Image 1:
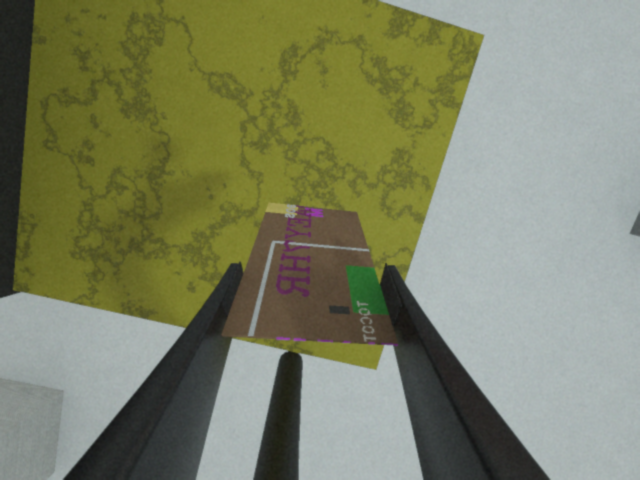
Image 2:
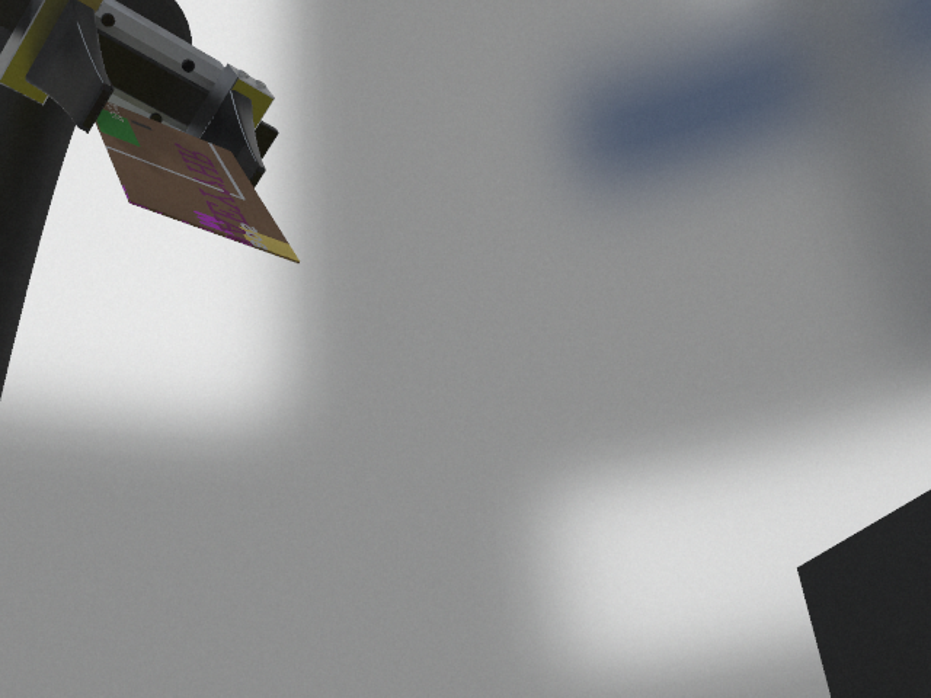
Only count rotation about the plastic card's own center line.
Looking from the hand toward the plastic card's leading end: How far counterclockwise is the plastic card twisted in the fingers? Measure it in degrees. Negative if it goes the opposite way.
-6
